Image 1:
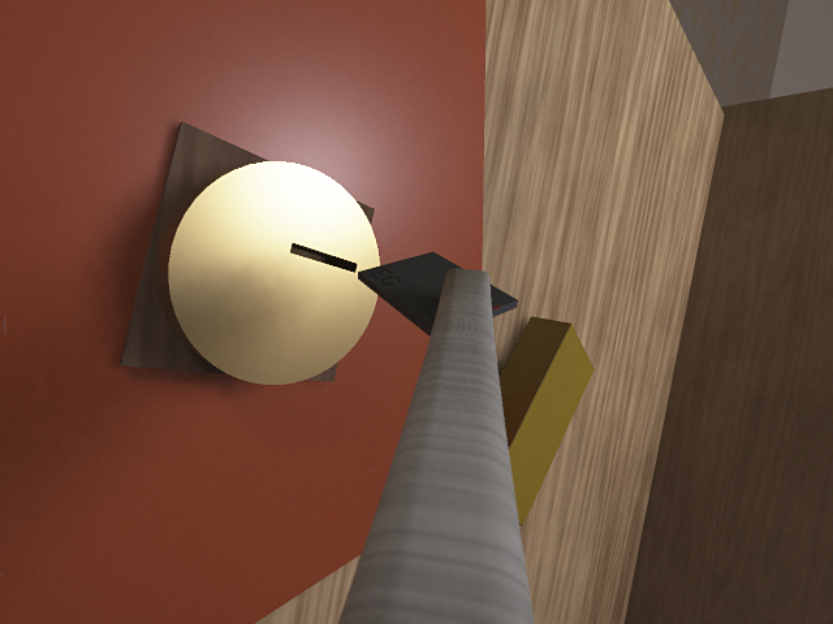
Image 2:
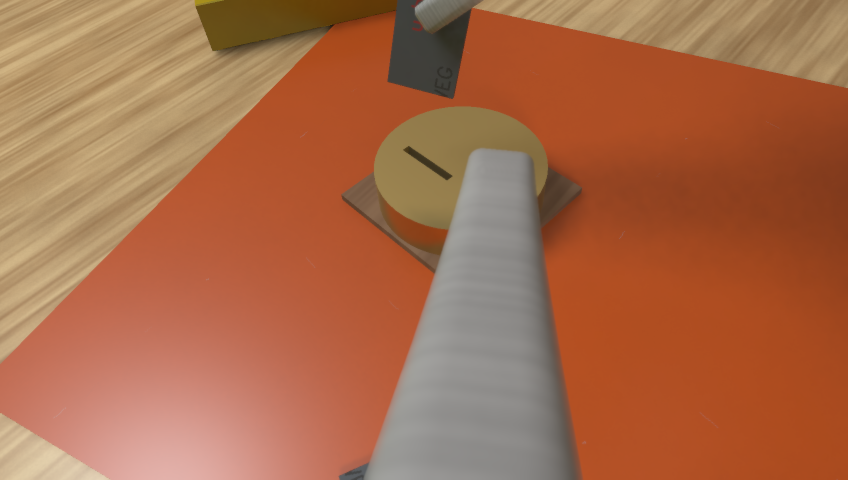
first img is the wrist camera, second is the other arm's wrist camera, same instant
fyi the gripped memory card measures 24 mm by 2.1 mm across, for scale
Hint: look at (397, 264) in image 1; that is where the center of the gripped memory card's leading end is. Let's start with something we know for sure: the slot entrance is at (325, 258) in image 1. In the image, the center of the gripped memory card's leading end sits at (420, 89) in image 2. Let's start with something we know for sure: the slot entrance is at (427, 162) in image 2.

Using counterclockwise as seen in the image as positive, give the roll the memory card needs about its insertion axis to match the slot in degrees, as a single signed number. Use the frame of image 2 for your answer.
-30
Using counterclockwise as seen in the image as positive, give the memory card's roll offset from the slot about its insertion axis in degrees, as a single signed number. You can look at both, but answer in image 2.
30
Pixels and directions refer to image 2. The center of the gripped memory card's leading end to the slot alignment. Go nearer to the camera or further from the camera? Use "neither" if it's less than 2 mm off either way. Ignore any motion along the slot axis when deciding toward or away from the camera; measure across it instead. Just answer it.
neither
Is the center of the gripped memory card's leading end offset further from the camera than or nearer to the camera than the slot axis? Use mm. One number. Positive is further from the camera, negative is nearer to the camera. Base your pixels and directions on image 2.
0.0
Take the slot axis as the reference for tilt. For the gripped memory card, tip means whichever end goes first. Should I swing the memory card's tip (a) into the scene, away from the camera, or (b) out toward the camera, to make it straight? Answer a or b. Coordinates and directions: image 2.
a
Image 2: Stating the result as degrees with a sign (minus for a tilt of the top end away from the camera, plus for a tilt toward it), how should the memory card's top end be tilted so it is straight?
+14°
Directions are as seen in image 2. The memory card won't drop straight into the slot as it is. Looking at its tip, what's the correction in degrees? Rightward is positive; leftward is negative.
+13°
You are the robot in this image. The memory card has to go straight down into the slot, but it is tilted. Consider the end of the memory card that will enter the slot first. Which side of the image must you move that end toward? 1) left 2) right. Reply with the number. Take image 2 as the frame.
2
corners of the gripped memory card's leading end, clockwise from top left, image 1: (357, 271), (432, 251), (432, 258), (357, 278)
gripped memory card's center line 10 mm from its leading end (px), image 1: (419, 279)
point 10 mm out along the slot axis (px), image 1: (342, 260)
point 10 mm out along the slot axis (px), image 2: (425, 144)
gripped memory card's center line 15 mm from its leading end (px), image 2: (427, 48)
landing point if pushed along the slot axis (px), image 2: (426, 162)
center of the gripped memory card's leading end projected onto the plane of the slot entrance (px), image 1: (326, 257)
